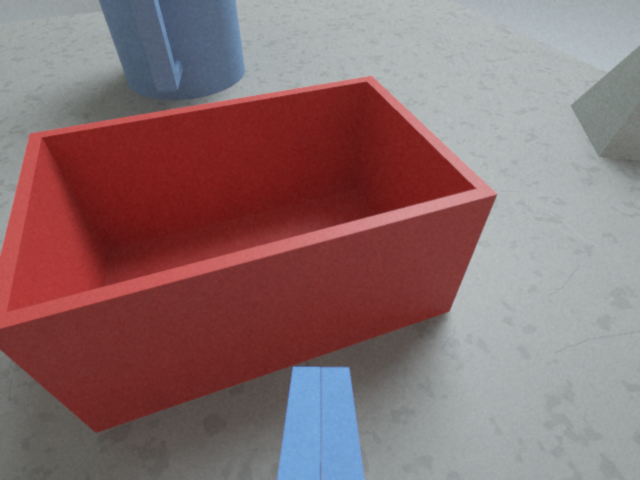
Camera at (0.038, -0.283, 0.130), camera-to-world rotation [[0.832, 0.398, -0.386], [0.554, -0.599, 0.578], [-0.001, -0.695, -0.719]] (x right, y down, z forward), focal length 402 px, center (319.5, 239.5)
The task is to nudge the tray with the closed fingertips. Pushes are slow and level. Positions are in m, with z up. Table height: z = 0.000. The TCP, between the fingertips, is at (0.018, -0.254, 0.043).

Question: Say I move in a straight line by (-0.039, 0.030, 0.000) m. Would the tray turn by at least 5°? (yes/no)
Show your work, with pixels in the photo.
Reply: The push goes from (321, 400) to (266, 243).
In the photo, it goes mostly up.
The center of mass is at (255, 240). Projected to the push's height, it's at (248, 198).
The push's line passes through the center of mass.
Pushing up, through the center of mass, slides it with almost no turn.
Answer: no

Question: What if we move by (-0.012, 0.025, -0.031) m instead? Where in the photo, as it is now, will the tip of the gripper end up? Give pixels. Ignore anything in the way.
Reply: (331, 354)

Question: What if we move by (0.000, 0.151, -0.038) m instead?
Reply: (487, 181)
